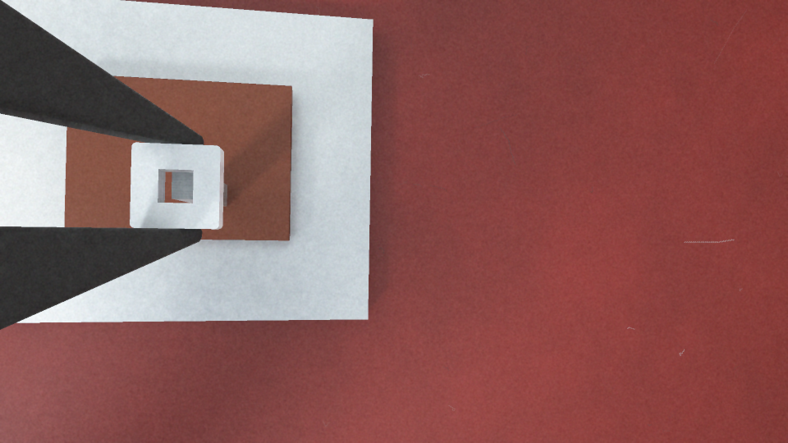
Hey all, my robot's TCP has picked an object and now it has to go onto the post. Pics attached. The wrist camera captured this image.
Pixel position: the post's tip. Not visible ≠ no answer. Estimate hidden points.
(186, 184)
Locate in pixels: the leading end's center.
(181, 188)
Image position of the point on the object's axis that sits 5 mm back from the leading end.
(177, 186)
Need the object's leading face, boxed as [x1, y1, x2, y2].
[138, 146, 224, 229]
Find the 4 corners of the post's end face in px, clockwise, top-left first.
(172, 170), (201, 171), (201, 199), (171, 198)
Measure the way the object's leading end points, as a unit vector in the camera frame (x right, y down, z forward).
[-0.16, 0.01, 0.99]
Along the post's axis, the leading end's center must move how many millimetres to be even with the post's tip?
Hard to tell from nearly end-on: probably 1 to 18 mm. A side view would settle it.
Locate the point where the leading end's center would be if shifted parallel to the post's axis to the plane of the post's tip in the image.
(186, 189)
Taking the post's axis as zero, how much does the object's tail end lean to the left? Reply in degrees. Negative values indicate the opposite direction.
0
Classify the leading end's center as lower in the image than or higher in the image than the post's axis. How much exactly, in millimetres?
lower, 1.3 mm
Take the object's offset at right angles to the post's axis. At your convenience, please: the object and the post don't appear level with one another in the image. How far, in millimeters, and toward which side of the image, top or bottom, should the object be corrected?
Toward the top, 1.3 mm
